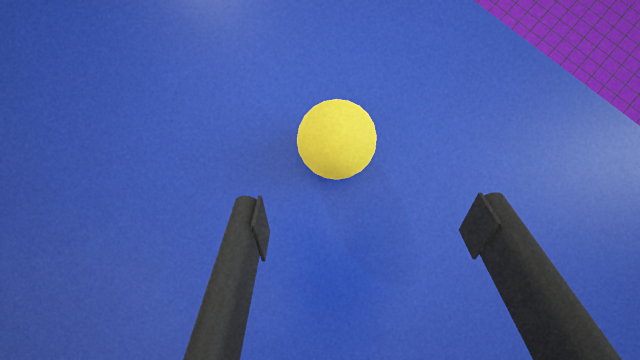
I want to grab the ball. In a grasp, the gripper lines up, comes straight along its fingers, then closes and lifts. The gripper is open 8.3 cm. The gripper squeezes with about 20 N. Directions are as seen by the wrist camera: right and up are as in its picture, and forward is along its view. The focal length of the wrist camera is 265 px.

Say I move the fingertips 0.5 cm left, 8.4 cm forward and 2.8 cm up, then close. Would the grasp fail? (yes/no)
no

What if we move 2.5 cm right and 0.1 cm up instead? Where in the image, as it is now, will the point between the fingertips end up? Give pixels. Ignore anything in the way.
(427, 211)

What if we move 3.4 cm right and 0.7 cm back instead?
(458, 215)
